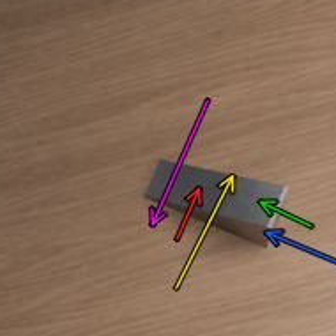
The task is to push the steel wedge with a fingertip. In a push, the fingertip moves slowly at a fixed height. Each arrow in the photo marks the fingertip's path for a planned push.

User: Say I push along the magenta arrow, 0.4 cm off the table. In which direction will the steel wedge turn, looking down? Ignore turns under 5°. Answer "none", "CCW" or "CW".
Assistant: CCW
